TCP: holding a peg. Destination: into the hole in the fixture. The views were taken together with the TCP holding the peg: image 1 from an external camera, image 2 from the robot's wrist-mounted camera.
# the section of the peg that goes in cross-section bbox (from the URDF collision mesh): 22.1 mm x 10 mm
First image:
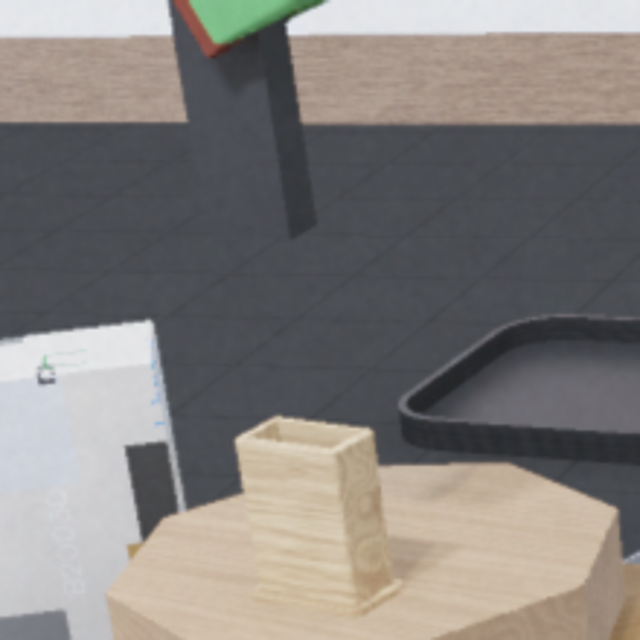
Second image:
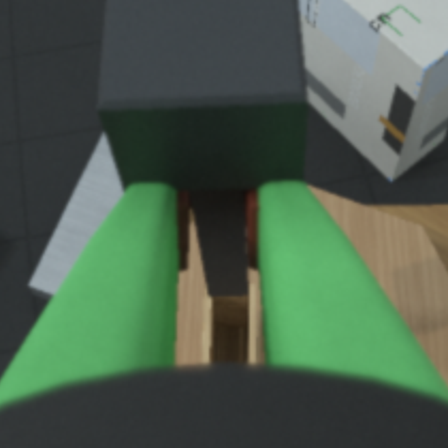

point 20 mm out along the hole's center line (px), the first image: (290, 345)
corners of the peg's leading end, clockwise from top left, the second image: (207, 215), (246, 213), (249, 295), (208, 297)
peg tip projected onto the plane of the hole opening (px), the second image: (229, 316)
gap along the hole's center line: 45.3 mm
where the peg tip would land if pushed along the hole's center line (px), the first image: (292, 433)
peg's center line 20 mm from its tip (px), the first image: (246, 134)
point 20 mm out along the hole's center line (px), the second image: (229, 302)
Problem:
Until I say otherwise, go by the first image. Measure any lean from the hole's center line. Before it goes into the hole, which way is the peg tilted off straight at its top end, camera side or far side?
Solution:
Camera side
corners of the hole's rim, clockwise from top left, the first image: (246, 437), (277, 420), (362, 431), (331, 449)
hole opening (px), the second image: (229, 326)
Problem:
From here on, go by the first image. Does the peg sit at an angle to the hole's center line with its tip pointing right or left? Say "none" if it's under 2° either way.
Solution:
none
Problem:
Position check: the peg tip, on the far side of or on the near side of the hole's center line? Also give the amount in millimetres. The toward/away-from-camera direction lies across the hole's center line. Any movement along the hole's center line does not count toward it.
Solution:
1.8 mm to the far side
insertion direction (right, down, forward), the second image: [0.02, 0.59, 0.81]
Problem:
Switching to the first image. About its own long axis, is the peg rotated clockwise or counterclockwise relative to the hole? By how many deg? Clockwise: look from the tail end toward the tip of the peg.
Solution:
2° counterclockwise
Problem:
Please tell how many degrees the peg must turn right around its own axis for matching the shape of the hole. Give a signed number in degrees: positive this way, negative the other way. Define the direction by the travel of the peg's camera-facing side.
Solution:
-2
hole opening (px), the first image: (304, 434)
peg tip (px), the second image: (227, 254)
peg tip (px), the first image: (261, 228)
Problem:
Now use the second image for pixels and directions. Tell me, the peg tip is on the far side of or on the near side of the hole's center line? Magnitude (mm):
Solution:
3.1 mm to the far side
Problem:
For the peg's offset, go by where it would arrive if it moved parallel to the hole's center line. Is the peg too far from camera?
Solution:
Yes
